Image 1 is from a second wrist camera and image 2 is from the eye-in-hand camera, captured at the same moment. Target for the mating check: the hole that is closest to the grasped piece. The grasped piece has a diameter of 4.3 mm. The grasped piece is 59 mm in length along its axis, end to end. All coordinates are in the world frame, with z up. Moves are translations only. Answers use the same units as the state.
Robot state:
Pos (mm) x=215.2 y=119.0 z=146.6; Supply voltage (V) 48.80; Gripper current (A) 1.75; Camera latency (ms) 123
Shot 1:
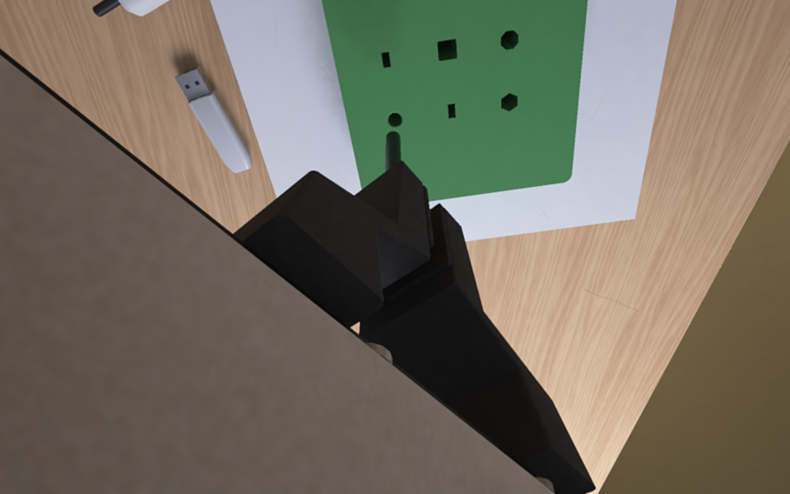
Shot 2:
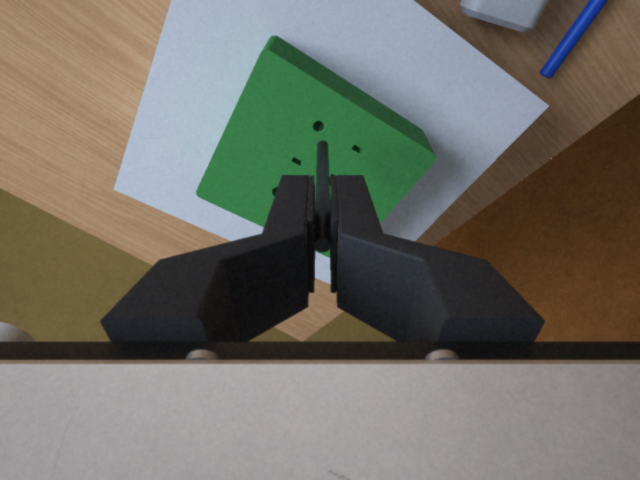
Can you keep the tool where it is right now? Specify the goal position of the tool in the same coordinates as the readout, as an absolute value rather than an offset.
x=215.2 y=119.0 z=146.6
